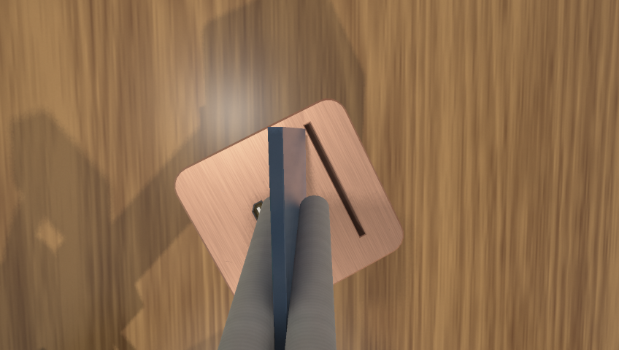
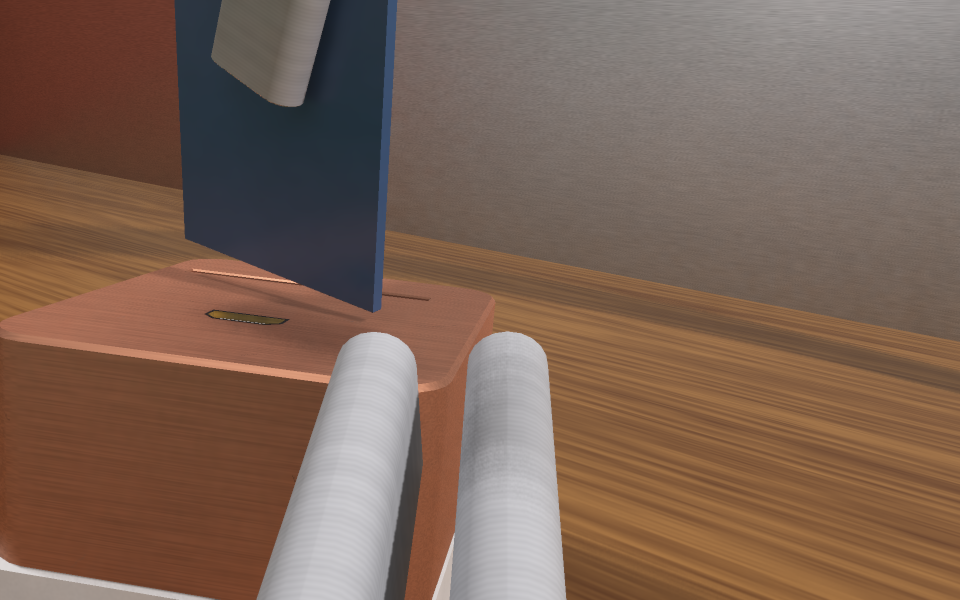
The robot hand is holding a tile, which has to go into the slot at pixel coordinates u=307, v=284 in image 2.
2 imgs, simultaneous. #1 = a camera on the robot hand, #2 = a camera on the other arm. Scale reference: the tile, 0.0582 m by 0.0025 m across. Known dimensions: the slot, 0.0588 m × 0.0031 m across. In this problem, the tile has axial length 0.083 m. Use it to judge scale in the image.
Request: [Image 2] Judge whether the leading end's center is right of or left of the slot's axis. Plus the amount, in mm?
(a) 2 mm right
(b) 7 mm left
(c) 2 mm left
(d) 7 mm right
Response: b
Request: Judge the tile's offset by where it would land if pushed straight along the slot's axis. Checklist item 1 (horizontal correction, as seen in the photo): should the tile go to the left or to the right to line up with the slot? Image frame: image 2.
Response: Right
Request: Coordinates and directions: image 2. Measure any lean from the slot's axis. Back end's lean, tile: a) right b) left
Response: b
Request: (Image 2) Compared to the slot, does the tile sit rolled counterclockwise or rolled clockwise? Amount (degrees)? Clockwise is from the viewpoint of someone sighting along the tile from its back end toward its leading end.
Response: 26.2 degrees clockwise
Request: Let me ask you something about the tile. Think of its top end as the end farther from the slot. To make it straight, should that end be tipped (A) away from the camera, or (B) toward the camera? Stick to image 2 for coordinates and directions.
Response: A
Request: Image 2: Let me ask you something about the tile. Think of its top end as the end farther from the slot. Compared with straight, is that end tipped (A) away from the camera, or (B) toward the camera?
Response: B
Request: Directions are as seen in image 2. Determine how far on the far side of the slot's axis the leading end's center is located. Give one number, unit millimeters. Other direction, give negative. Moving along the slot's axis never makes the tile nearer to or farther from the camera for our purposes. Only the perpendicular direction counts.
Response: -15
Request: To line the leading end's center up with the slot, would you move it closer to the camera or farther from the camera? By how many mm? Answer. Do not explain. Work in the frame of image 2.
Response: 15 mm farther
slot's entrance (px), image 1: [335, 180]
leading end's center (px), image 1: [303, 195]
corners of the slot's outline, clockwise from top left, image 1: [304, 125], [310, 122], [365, 233], [359, 236]
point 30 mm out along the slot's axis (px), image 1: [352, 185]
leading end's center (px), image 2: [275, 272]
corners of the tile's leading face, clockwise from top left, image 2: [184, 239], [193, 236], [381, 309], [372, 313]
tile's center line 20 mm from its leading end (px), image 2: [275, 183]
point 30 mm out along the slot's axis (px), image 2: [314, 157]
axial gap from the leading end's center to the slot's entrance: 6 mm
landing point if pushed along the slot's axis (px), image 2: [274, 296]
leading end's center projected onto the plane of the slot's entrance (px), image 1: [302, 194]
